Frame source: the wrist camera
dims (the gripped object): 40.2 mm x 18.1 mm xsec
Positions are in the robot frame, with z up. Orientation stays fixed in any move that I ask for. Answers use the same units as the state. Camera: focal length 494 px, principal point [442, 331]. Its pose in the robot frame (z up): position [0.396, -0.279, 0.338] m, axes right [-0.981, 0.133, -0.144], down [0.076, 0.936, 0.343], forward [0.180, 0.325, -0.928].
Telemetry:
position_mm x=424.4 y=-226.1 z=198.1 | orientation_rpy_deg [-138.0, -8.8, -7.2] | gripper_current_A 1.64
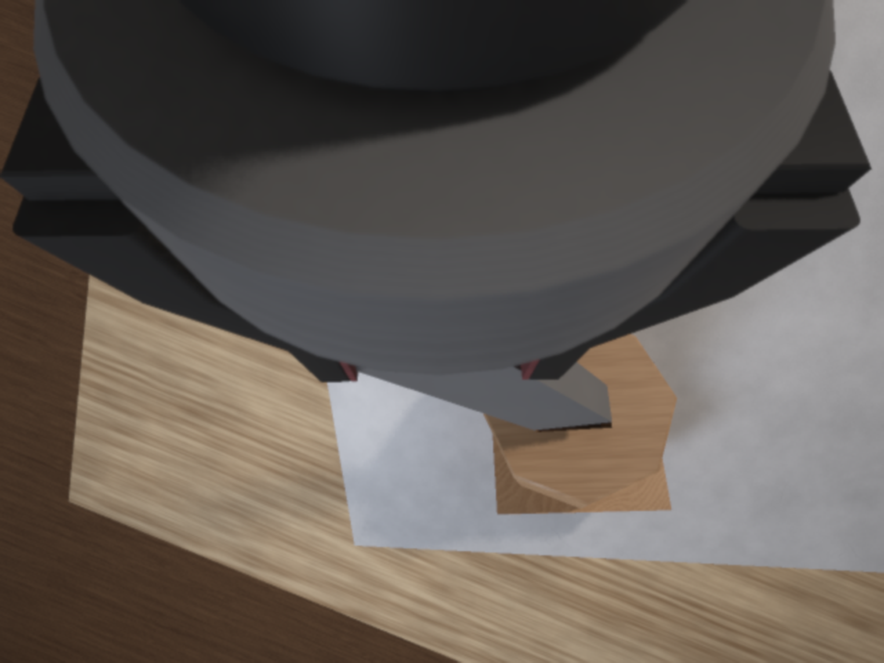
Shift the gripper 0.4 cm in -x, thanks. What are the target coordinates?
x=420.4 y=-226.1 z=198.1
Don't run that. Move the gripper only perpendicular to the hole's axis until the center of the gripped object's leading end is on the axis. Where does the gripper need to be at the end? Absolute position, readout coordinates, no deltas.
x=423.3 y=-227.0 z=197.3
